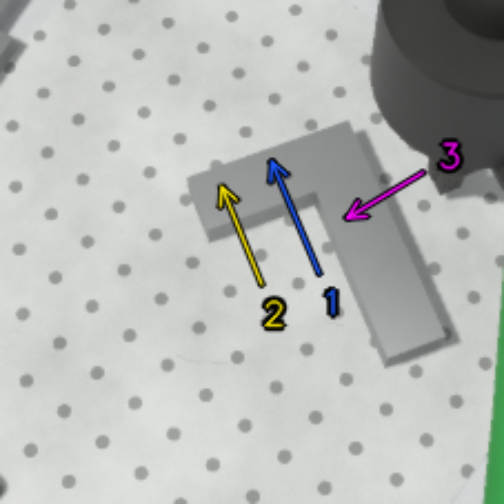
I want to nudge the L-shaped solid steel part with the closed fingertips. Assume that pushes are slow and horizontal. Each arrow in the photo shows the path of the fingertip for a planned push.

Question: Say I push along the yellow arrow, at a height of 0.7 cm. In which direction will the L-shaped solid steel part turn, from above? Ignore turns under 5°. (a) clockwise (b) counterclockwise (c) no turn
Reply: a
